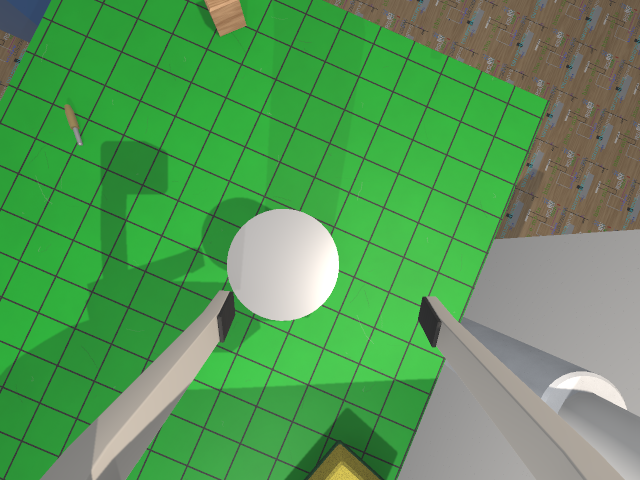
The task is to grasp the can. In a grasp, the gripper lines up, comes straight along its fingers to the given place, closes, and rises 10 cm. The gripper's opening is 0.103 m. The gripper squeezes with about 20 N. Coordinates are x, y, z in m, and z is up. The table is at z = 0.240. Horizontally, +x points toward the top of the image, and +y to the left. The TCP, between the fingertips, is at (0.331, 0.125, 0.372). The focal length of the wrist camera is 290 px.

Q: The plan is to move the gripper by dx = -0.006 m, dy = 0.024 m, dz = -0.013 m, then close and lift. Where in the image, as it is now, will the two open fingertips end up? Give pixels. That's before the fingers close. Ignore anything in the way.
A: (198, 309) and (372, 314)

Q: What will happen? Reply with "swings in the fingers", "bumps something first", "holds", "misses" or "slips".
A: slips

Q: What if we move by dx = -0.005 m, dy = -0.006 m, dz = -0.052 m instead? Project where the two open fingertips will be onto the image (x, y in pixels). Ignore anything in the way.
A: (262, 297) and (402, 300)

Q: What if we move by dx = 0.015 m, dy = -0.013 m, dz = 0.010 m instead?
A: (254, 277) and (450, 282)
